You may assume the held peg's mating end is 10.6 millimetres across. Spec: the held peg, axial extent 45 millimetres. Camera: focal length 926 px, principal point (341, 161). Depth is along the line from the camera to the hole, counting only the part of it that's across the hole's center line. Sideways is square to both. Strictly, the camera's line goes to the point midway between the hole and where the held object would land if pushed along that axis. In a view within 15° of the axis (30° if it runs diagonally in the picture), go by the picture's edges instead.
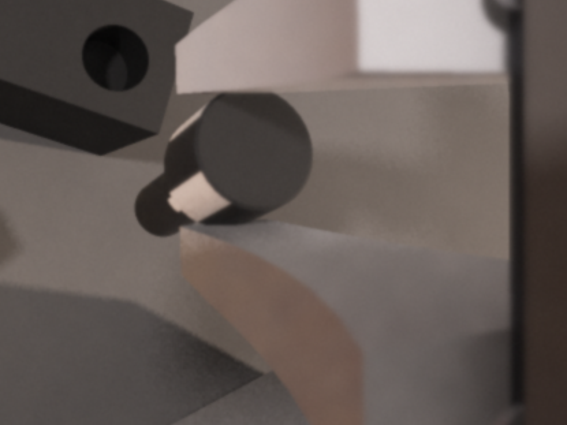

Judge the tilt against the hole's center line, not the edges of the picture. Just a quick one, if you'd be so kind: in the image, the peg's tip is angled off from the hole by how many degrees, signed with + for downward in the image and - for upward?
+8°

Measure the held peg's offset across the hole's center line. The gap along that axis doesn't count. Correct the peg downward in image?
No

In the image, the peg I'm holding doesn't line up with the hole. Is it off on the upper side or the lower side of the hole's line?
lower
